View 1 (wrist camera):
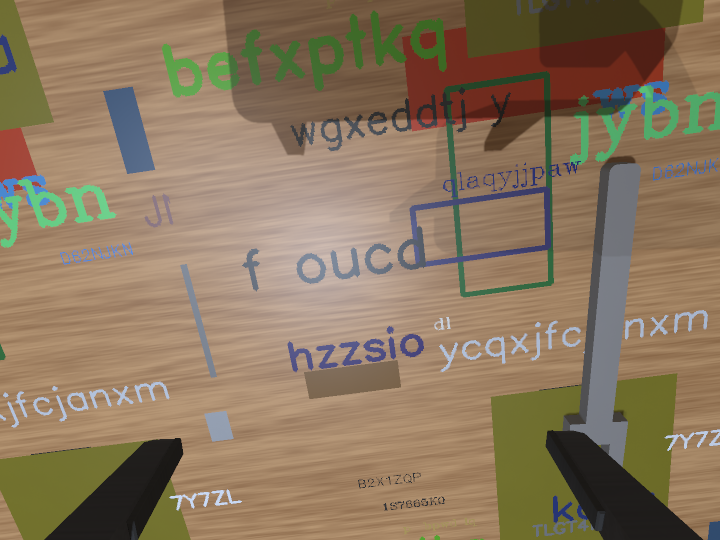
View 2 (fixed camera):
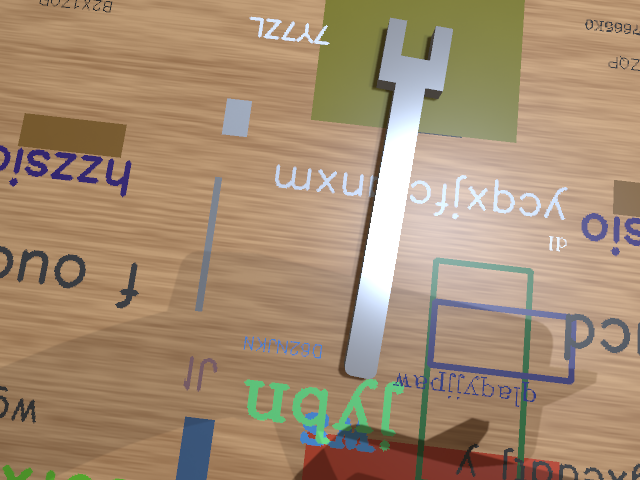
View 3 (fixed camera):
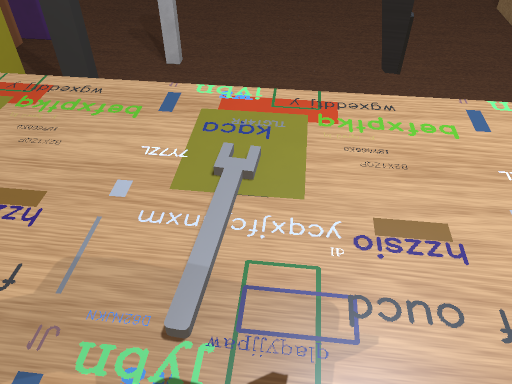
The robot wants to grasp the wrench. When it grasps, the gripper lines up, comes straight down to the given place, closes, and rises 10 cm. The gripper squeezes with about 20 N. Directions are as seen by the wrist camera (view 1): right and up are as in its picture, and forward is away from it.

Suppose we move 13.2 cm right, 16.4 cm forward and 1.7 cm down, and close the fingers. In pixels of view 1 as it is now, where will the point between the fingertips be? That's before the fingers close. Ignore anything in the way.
(594, 363)

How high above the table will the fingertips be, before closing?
0.6 cm

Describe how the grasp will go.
It's held firmly, and lifts cleanly.
